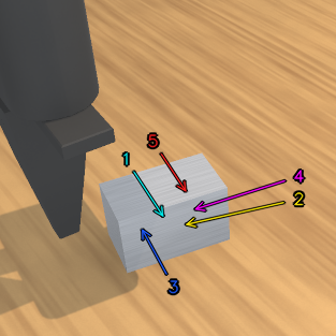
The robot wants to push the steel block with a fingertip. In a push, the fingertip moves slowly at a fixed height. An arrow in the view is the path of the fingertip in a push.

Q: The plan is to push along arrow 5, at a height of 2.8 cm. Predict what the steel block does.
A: It slides, and turns clockwise by about 30° (seen from above).
